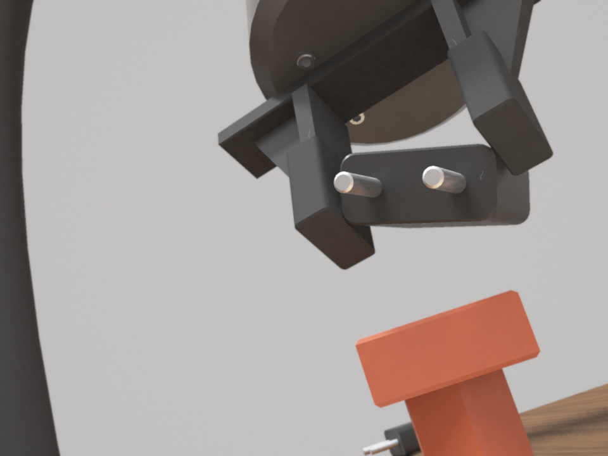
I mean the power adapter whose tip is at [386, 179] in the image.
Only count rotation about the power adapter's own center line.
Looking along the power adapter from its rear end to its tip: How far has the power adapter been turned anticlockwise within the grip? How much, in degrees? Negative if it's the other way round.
26

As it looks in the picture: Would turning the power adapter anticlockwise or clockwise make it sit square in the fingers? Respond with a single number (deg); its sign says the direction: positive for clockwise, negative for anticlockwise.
-26
